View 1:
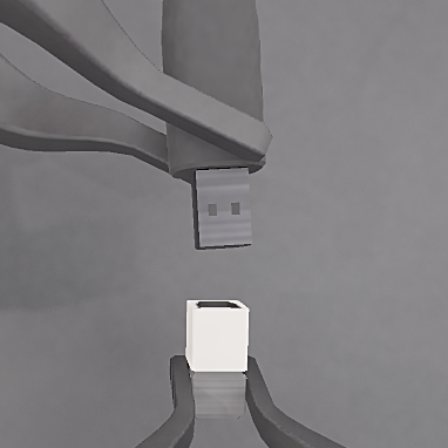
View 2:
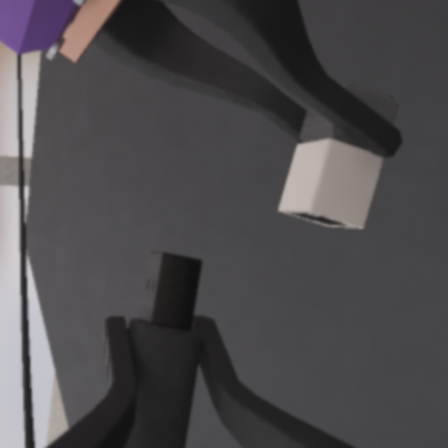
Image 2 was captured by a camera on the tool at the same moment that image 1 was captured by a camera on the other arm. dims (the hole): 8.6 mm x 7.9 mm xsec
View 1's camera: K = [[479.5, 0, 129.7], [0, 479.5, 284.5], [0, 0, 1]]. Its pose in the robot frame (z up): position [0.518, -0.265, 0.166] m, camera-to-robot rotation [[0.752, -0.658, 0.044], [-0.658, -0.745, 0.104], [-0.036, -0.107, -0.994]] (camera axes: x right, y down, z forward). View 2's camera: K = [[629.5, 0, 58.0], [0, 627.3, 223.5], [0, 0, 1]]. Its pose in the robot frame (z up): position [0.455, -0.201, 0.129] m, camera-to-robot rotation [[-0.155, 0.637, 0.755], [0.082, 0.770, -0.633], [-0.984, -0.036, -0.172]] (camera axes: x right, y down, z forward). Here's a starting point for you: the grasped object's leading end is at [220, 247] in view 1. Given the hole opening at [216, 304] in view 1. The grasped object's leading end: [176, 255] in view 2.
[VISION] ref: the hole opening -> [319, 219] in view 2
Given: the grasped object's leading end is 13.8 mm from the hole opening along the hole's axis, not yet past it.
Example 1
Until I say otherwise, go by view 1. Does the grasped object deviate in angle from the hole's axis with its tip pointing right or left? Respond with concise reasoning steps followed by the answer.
Tip at [220, 247]
30 mm back along its center line: [210, 57]
If it were straight, that would be at [225, 48]
The difference has a component of 15.7 px left
At about 6.62 px/mm, that's 15.7 / 6.62 = 2.4 mm
Its back end leans asin(2.4 / 30) = 5° that way, so its tip points right
So: right
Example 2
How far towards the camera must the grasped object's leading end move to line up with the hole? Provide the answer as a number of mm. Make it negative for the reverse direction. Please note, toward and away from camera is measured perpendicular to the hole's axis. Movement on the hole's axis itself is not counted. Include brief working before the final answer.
View 1: tip at [220, 247], hole at [216, 304]
View 2: tip at [176, 255], hole at [319, 219]
Let g be the gap along the axis, d the offset away from view 1's camera, and s the offset to the right in view 1
s ≈ 0.5 mm
In view 1 it looks 9.1 mm out along the axis: 0.98 g + 0.18 d = 9.1
In view 2 it looks -20.0 mm across the axis (right is positive): 0.77 d - 0.64 s = -20.0
Solving: g = 14.0 mm, d = -25.6 mm
So: -25.6
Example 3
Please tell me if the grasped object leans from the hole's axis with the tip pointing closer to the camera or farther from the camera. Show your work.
If it were straight, the grasped object would be seen about 86° from end-on
It's seen about 92° from end-on
Its back end leans 92 - 86 = 6° farther from the camera, so its tip points closer to the camera
So: closer
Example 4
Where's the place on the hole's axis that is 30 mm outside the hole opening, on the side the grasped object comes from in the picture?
[220, 161]
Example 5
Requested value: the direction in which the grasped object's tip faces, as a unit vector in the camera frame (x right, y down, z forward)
[0.06, 1.00, 0.04]
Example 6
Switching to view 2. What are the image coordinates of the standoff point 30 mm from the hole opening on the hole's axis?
[273, 376]
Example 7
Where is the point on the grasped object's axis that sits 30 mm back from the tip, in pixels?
[147, 432]
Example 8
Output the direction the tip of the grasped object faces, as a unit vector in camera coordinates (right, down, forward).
[0.17, -0.98, 0.06]
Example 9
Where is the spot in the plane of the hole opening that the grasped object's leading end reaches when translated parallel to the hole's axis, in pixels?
[199, 177]
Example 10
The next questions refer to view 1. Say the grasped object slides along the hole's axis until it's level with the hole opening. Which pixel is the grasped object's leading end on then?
[218, 332]
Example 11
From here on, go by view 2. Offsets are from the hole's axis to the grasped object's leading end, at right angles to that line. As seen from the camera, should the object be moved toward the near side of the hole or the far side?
far
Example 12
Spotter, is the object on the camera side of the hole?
Yes
